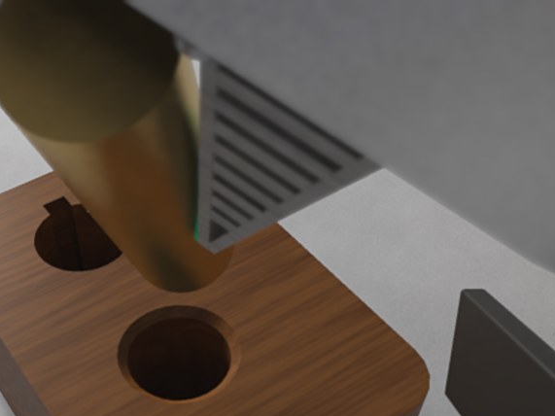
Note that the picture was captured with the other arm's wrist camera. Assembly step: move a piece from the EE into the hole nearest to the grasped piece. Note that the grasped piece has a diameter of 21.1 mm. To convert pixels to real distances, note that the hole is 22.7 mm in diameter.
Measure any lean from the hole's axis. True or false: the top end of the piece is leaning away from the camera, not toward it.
False

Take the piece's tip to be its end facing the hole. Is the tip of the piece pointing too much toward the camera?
No

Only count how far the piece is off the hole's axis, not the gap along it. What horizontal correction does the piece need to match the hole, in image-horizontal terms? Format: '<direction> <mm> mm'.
left 2 mm

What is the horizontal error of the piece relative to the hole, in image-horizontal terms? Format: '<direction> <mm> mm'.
right 2 mm

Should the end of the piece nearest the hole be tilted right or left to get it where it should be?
left

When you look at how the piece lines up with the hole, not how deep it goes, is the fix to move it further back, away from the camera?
No

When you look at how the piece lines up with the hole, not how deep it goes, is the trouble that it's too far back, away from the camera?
Yes

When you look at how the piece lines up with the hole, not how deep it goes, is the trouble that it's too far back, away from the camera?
Yes
